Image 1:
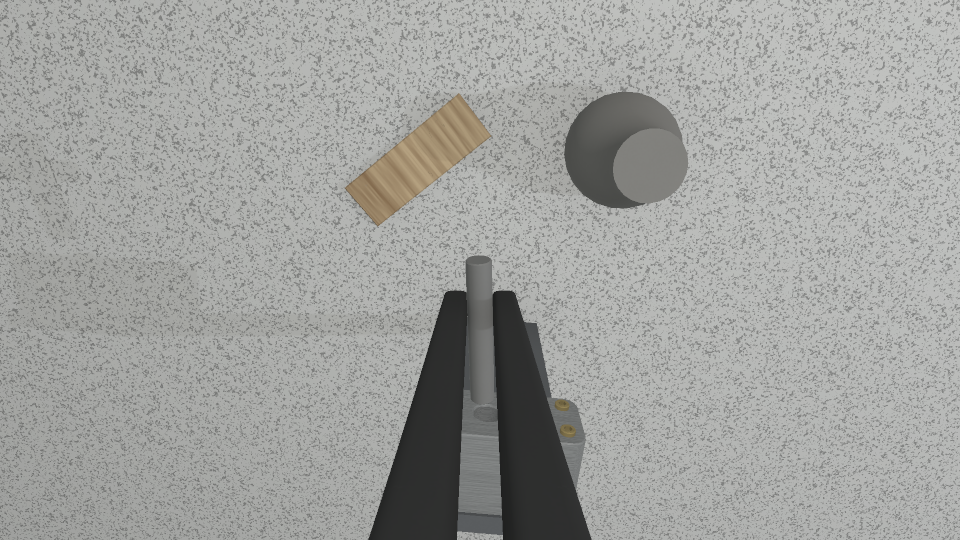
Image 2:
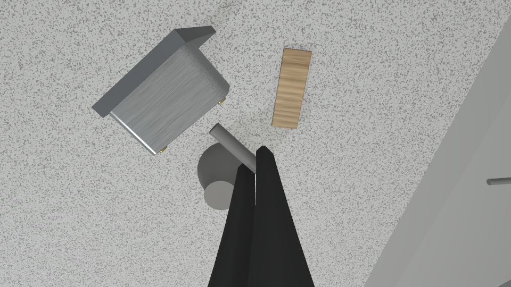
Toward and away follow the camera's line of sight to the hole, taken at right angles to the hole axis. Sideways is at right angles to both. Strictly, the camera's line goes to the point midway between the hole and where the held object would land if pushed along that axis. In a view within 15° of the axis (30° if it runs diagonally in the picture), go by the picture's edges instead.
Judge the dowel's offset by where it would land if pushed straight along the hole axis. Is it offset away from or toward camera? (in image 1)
Toward
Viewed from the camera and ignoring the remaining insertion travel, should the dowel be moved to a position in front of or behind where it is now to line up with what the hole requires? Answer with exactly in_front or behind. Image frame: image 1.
behind
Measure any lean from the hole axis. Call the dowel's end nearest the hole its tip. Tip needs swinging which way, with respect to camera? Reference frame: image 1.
Toward the camera.
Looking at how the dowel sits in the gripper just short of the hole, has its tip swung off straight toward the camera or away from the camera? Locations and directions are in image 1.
Its tip has swung 4° away from the camera.
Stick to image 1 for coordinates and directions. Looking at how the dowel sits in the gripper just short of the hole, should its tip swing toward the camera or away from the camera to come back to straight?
Its tip should swing 4° toward the camera.
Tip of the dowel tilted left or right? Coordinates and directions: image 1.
Right
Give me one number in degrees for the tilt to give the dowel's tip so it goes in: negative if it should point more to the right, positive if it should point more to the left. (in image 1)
+7°
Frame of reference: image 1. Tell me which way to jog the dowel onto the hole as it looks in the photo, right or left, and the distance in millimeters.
Right, 2.1 millimeters
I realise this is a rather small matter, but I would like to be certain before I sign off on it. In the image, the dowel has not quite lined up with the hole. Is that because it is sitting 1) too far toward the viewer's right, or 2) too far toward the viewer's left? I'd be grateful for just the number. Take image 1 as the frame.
2
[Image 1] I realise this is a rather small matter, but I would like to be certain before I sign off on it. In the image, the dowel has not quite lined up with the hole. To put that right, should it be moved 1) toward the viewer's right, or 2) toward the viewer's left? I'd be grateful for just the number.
1
